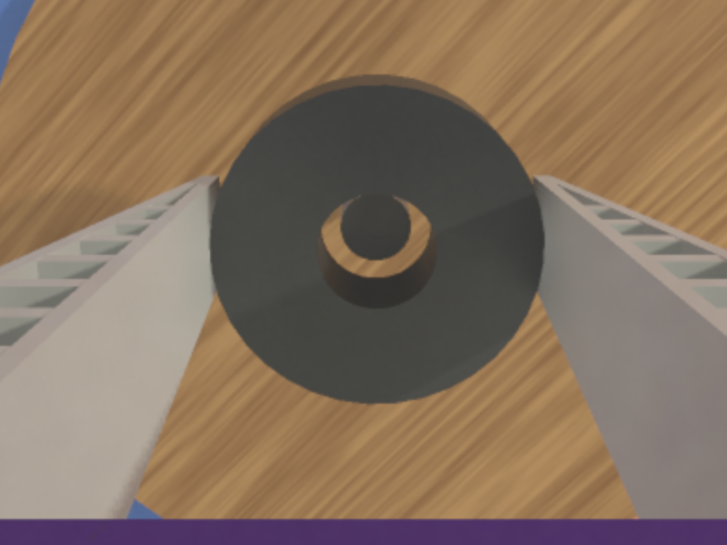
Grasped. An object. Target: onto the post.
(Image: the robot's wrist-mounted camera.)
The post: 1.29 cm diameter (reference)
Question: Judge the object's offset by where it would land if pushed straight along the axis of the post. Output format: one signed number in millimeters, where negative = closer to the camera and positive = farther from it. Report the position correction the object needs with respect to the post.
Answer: 1.5
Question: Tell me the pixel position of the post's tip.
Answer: [375, 227]
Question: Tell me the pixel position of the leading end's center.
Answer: [375, 225]
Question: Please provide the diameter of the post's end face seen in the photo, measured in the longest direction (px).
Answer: 71 px
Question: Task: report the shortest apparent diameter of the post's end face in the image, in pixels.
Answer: 67 px
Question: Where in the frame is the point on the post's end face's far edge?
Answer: [377, 260]
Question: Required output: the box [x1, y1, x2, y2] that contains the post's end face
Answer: [340, 193, 410, 260]
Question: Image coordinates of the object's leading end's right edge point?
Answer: [527, 220]
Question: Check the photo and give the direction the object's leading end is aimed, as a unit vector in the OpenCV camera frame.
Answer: [0.00, -0.25, 0.97]
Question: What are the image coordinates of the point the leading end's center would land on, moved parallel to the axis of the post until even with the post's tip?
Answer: [375, 219]
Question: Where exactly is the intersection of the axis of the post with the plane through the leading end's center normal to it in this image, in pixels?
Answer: [376, 234]
